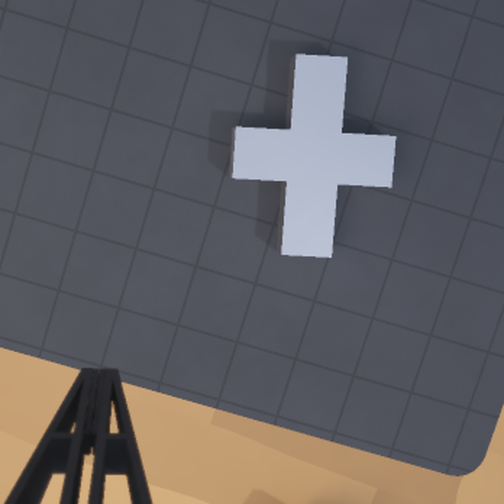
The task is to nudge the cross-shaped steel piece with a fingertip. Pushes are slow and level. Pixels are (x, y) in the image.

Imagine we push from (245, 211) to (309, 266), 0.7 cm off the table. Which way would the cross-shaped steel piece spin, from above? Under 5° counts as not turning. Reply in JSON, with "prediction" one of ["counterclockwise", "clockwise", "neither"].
{"prediction": "counterclockwise"}
